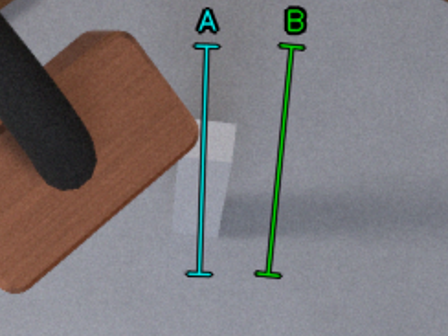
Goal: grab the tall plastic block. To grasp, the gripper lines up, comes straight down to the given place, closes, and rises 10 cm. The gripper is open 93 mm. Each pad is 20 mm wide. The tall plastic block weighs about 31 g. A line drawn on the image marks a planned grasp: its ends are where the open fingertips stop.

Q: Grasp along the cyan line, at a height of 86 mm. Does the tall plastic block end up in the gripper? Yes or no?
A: Yes
